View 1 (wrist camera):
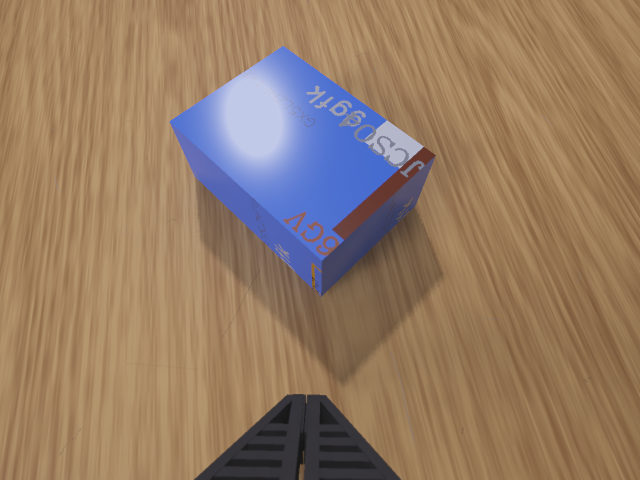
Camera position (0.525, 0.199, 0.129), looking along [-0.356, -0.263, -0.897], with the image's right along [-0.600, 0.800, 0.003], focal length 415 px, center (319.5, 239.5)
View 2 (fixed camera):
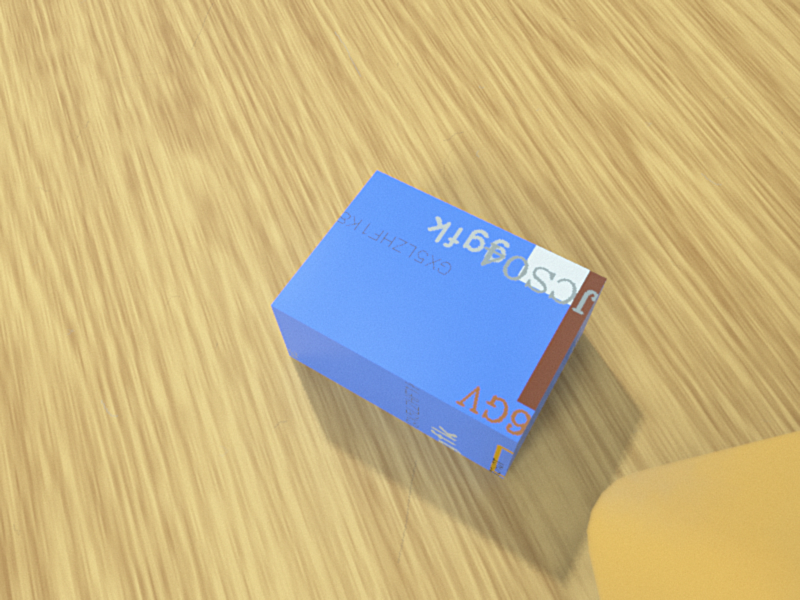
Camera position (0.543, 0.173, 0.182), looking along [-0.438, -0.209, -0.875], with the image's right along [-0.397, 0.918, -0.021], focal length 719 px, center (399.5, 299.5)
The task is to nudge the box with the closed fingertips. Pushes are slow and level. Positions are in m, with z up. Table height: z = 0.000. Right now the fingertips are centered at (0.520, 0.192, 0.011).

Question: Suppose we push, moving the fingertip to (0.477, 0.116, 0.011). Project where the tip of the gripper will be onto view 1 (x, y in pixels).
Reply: (209, 162)

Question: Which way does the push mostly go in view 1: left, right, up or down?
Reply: up

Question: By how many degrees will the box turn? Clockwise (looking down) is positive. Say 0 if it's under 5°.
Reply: 14

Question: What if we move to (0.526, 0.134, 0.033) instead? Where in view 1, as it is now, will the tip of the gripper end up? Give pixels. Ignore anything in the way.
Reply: (102, 273)

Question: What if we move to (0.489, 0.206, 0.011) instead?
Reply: (412, 347)
